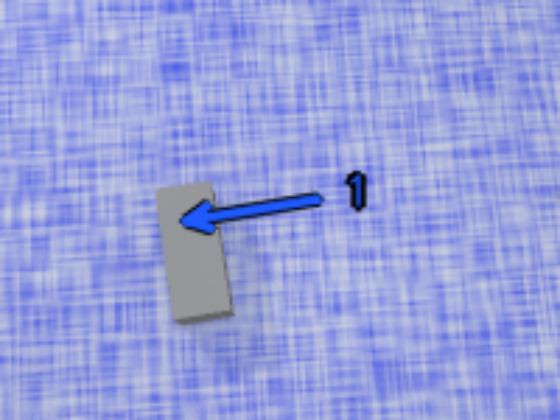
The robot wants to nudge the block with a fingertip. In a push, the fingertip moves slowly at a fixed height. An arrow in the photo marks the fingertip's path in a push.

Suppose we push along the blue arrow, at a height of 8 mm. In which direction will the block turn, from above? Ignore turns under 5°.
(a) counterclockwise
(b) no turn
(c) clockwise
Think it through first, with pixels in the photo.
The push goes from (317, 199) to (187, 220).
In the photo, it goes mostly left.
The center of mass is at (195, 253).
The push's line passes above the center of mass.
Pushing left, above the center of mass, turns it counterclockwise.
Answer: a
